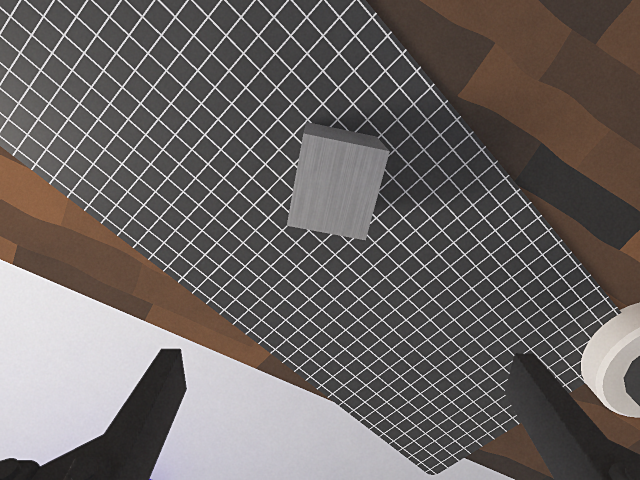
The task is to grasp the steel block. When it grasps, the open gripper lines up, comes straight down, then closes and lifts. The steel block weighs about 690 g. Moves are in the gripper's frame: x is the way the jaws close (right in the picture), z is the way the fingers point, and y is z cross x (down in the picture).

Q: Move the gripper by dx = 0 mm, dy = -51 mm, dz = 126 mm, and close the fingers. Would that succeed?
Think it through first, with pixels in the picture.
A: Open fingertips: (246, 129) and (423, 133)
Their height above the table: 17 mm
Way in: clear.
The fingers overlap it by 29 mm from their tips.
Width at the pads: 41 mm
Once gripped, the pads press on it head-on.
Weight: about 690 g
Center of mass: (334, 178), 22 mm horizontally from the middle of where it's gripped
The pads can hold that.
Answer: Yes

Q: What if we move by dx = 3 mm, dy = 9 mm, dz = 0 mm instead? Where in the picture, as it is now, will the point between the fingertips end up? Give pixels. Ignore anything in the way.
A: (357, 396)

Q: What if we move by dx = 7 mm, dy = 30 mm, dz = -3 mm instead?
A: (365, 453)

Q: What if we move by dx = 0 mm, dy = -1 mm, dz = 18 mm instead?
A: (344, 332)

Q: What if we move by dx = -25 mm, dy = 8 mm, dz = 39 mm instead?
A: (275, 318)

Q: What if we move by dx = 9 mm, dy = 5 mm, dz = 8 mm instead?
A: (374, 366)

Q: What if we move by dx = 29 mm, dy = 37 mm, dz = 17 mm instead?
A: (417, 421)

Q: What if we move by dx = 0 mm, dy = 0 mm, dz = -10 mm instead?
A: (350, 398)
